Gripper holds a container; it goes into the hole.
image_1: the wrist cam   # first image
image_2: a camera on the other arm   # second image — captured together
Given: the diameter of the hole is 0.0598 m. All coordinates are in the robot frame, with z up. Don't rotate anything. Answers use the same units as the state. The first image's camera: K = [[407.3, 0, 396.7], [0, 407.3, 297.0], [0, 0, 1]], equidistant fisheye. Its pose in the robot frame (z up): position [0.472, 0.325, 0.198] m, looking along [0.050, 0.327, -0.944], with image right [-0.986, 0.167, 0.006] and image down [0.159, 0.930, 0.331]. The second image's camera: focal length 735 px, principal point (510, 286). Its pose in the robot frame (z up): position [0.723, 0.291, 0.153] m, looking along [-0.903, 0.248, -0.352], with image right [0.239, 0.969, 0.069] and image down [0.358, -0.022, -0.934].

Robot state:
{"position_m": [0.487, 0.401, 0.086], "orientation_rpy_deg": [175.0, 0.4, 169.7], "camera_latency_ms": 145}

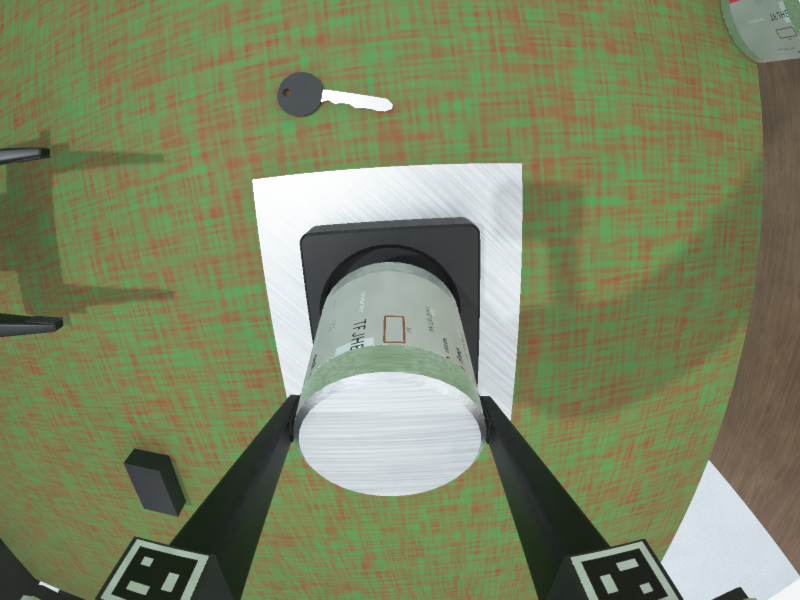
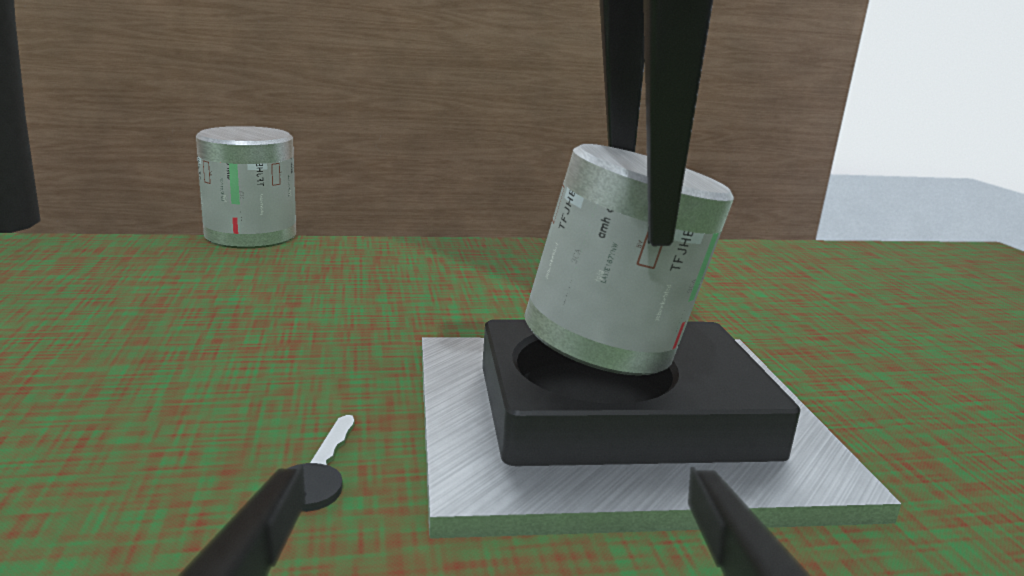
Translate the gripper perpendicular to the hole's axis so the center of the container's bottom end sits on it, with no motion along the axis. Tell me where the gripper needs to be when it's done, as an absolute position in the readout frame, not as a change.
[0.487, 0.401, 0.086]

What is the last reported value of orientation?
[175.0, 0.4, 169.7]
